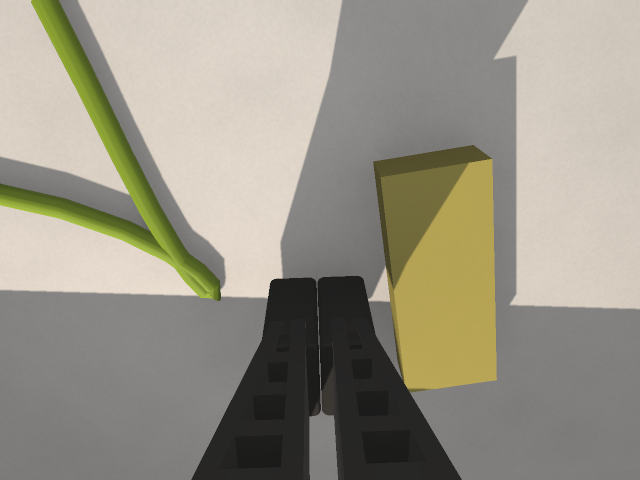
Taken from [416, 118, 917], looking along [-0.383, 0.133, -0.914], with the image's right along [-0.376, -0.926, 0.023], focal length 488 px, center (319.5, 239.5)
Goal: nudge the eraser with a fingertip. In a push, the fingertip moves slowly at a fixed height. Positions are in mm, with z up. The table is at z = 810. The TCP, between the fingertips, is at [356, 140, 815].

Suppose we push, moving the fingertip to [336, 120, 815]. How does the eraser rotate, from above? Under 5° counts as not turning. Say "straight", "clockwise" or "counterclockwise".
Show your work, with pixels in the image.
The push goes from [317, 308] to [423, 345].
In the image, it goes mostly right.
The center of mass is at [437, 275].
The push's line passes below the center of mass.
Pushing right, below the center of mass, turns it counterclockwise.
Answer: counterclockwise
